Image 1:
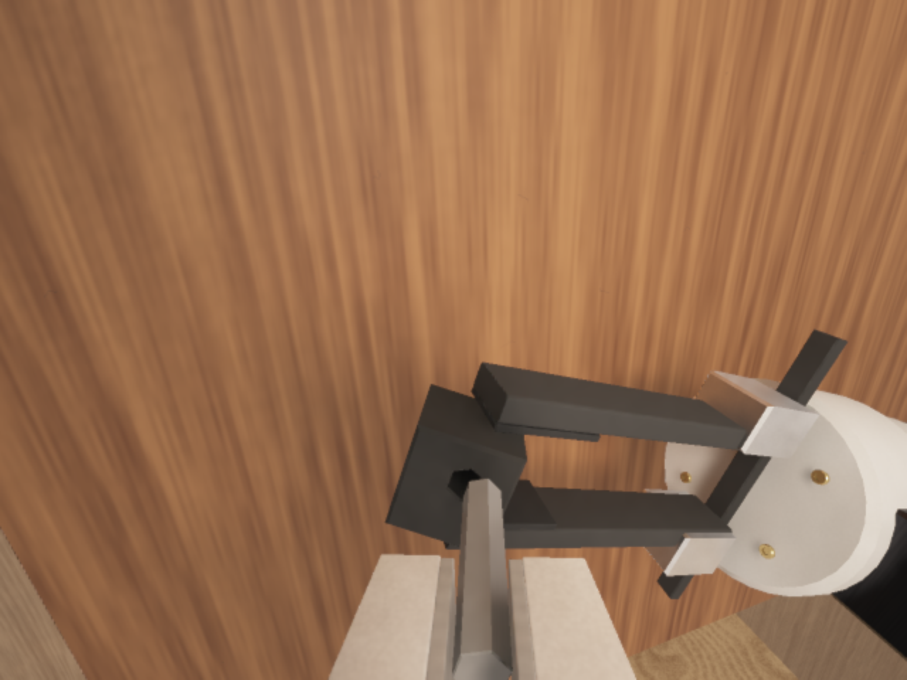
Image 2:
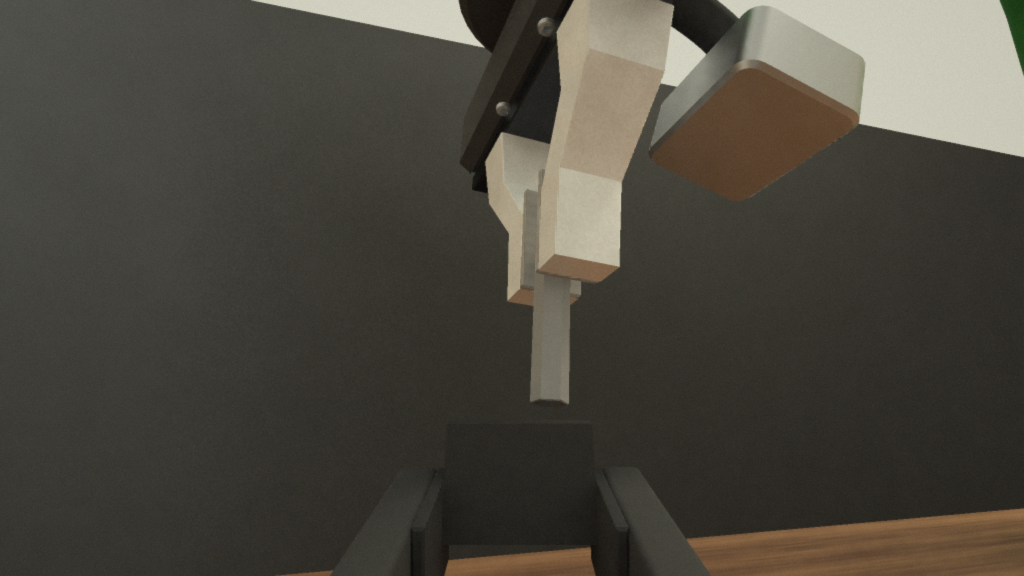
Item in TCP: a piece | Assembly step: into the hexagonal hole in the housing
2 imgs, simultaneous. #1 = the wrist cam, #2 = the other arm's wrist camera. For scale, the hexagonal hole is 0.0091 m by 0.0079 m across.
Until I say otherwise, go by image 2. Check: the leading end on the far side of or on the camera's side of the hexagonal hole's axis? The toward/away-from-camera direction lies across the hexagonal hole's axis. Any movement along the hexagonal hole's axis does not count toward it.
camera's side

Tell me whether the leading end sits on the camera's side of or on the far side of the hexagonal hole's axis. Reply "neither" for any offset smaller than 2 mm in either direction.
camera's side

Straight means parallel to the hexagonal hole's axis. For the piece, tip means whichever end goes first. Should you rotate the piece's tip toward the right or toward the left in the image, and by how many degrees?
Toward the right, 3°
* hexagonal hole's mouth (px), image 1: [465, 485]
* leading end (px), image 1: [482, 493]
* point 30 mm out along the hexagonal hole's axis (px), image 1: [455, 597]
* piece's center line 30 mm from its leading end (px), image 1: [482, 612]
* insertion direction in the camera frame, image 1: [0.08, -0.29, 0.95]
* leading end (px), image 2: [549, 403]
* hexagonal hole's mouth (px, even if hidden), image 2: [536, 428]
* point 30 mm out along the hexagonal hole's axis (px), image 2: [534, 304]
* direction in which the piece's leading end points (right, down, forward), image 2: [-0.05, 0.92, -0.38]
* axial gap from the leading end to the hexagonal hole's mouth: 0.0049 m
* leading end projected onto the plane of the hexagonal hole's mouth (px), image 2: [549, 426]
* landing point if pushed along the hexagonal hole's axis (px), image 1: [482, 480]
